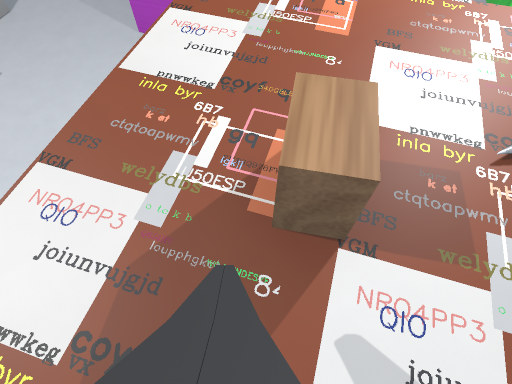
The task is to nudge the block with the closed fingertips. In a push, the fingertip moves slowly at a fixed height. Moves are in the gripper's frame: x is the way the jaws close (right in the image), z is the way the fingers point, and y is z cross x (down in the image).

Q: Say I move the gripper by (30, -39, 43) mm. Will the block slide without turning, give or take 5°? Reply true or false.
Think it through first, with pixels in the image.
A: The push goes from (225, 273) to (295, 150).
In the image, it goes mostly up.
The center of mass is at (321, 159). Projected to the push's height, it's at (328, 134).
The push's line passes left of the center of mass.
Pushing up, left of the center of mass, turns it clockwise.
Answer: false
